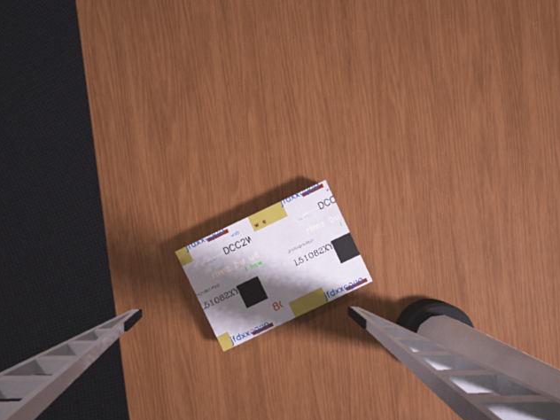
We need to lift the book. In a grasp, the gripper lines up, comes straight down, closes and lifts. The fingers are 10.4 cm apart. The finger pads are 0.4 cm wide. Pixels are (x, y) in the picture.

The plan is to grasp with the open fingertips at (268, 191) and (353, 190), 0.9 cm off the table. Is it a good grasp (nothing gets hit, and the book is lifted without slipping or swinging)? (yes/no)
no
